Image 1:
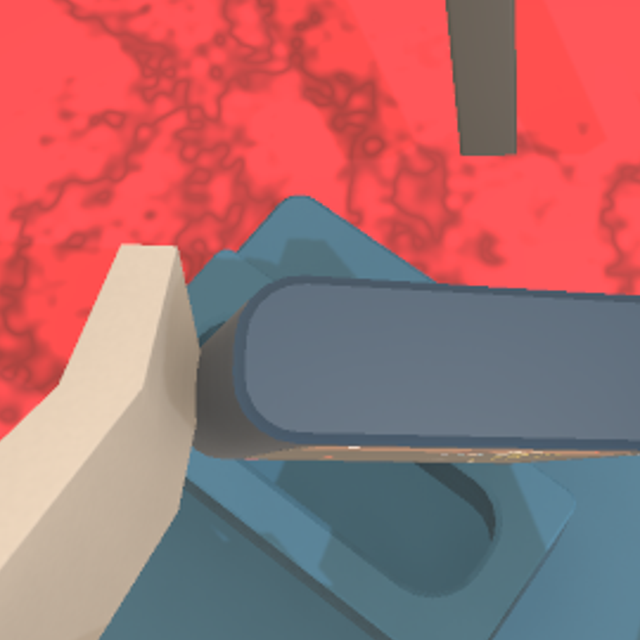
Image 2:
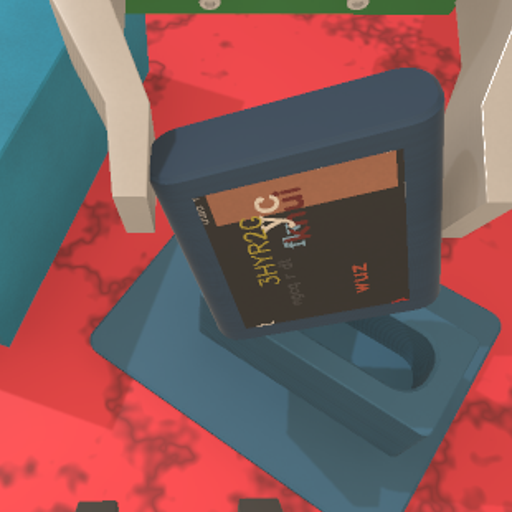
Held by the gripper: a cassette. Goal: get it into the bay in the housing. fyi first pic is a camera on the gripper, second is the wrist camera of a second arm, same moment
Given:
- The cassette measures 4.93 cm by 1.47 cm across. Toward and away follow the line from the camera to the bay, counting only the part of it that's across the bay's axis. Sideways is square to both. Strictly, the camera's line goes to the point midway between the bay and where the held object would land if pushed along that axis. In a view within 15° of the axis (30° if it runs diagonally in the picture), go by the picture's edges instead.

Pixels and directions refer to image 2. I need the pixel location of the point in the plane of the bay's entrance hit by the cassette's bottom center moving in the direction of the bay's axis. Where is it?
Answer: (312, 324)
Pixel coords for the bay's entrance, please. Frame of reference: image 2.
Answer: (336, 315)
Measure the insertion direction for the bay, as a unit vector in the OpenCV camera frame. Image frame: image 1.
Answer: [-0.01, 0.46, 0.89]
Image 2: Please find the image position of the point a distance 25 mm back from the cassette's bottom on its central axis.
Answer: (306, 227)
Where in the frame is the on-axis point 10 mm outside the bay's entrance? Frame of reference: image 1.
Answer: (324, 428)
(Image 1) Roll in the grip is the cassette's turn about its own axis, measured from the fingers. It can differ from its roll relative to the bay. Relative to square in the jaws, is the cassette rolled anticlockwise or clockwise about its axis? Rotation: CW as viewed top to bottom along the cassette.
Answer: anticlockwise
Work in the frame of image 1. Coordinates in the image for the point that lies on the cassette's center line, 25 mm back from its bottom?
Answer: (425, 388)
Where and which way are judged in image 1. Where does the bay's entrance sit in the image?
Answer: (329, 447)
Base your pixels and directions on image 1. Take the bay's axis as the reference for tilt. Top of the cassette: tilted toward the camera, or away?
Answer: Toward
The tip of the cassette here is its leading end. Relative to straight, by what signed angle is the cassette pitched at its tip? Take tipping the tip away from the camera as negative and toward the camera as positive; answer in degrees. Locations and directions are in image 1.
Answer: -16°
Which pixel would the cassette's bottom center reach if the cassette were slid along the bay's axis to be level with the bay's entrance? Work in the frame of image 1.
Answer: (375, 431)
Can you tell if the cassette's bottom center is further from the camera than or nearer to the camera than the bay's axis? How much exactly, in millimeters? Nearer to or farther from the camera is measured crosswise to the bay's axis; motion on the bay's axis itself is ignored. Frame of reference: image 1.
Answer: 1 mm further
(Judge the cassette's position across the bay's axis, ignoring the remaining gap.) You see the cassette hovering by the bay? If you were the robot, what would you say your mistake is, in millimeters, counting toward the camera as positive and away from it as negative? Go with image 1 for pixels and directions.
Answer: -1 mm
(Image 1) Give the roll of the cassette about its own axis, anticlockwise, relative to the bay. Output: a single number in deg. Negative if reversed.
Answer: 38
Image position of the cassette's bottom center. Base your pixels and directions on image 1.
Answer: (370, 403)
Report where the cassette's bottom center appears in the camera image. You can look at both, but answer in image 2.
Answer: (322, 301)
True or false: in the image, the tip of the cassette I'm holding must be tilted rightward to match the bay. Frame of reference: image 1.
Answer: True
